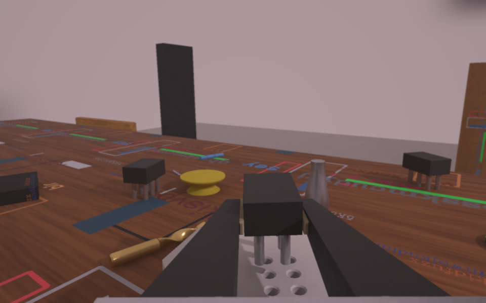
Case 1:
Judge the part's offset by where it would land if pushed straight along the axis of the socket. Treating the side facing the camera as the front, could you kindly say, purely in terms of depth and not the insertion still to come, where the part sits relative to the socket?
Behind it
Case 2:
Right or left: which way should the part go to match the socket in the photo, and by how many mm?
Right, 5.3 mm
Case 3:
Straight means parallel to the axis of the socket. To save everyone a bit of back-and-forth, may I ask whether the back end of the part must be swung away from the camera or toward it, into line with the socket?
Away
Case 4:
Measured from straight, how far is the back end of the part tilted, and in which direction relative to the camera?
3.0°, toward the camera
